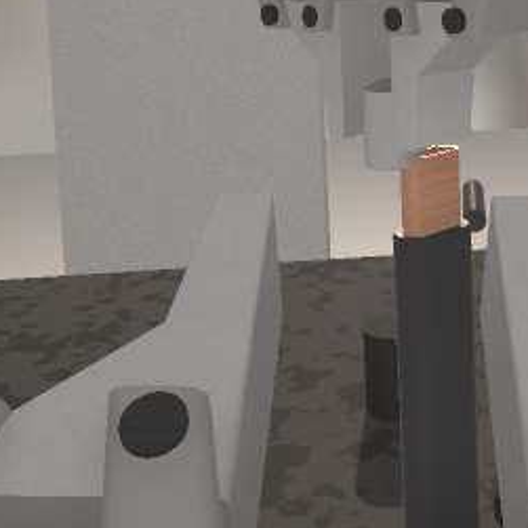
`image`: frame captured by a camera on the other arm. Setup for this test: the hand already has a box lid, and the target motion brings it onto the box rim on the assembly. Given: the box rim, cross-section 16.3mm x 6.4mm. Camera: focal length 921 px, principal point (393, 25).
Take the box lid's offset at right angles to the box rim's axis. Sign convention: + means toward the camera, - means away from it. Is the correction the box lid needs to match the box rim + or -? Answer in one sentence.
The correction is -.
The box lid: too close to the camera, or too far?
Too close
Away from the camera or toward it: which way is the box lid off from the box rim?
toward
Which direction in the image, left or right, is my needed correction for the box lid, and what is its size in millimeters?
Right, 7.2 mm
